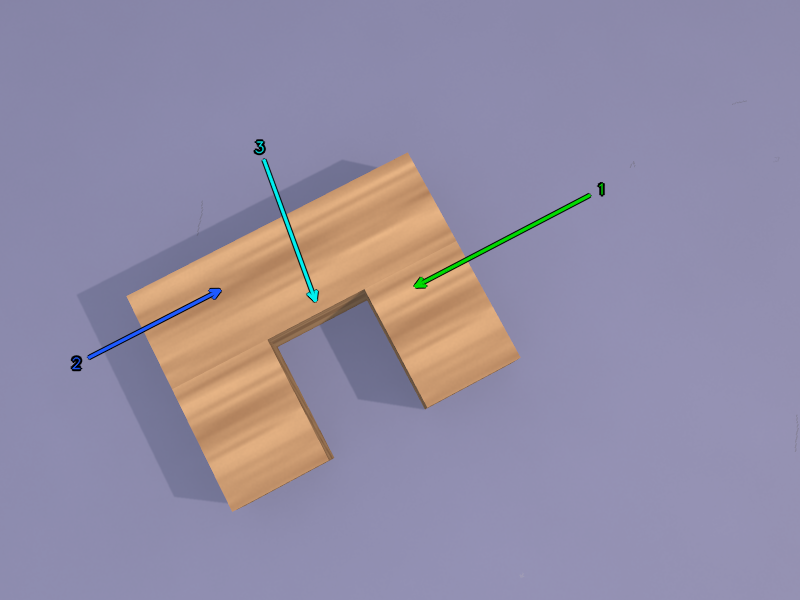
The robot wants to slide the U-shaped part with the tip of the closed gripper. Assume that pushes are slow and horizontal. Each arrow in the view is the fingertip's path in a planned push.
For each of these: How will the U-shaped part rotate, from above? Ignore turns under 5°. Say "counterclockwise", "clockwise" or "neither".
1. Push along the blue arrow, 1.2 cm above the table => clockwise
